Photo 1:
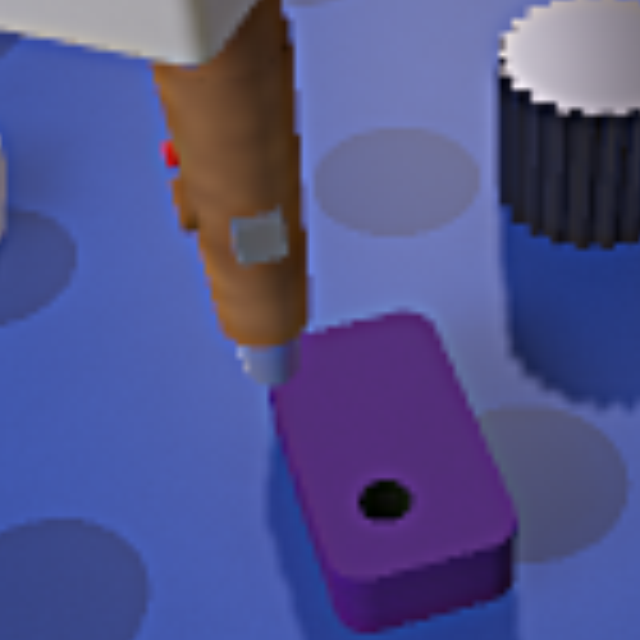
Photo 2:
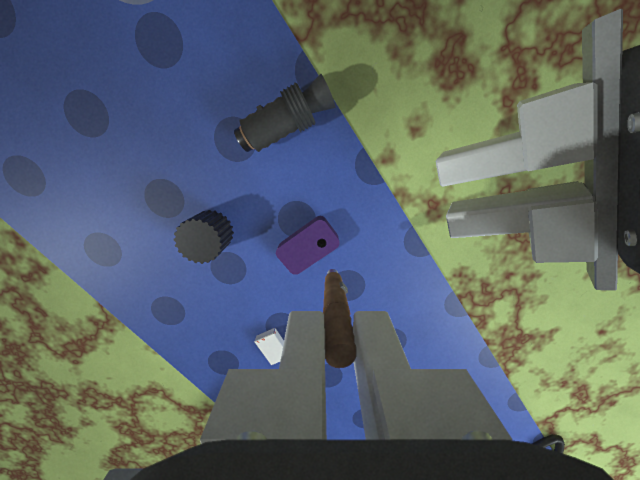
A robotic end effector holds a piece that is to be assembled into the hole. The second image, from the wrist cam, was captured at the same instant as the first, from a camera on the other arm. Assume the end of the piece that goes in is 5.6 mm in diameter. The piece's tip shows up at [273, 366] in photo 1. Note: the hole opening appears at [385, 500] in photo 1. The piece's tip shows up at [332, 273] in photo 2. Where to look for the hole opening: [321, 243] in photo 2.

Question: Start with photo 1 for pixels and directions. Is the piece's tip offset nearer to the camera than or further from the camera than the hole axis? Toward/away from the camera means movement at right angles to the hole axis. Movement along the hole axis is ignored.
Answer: Nearer

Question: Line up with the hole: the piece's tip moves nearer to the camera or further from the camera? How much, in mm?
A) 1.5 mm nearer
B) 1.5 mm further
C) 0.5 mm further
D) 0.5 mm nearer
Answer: B

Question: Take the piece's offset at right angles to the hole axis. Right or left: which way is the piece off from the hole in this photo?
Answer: It's off to the left.

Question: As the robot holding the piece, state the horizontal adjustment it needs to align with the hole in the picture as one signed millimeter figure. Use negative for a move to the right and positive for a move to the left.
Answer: -9.7 mm

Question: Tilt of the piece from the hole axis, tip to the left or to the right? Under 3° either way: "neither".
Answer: neither

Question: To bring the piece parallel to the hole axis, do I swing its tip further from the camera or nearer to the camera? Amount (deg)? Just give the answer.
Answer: 0°

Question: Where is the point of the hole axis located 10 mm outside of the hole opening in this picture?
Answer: [380, 442]

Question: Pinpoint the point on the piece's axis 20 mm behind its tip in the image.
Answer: [246, 203]

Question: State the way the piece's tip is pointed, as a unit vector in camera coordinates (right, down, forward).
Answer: [0.02, 0.61, 0.79]

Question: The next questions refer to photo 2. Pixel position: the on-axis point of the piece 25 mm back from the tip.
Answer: [335, 298]

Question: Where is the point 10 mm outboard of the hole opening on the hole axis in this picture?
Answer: [321, 249]

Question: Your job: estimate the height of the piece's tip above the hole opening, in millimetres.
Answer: 24.7

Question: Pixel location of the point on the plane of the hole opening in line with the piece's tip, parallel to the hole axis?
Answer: [330, 255]

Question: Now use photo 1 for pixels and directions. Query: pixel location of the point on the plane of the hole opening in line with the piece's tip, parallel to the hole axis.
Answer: [299, 522]
